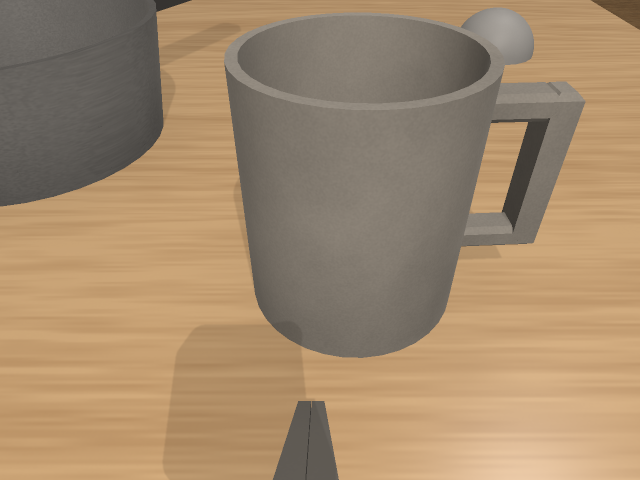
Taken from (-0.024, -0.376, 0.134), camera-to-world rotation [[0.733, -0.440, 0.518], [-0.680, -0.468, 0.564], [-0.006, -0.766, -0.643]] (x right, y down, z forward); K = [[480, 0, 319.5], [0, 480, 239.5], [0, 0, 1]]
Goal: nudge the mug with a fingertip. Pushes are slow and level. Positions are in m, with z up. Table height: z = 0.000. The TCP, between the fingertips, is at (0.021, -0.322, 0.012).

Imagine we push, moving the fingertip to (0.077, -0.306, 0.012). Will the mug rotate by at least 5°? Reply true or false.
true

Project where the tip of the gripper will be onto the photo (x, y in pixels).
(397, 286)

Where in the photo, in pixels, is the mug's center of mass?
(372, 199)
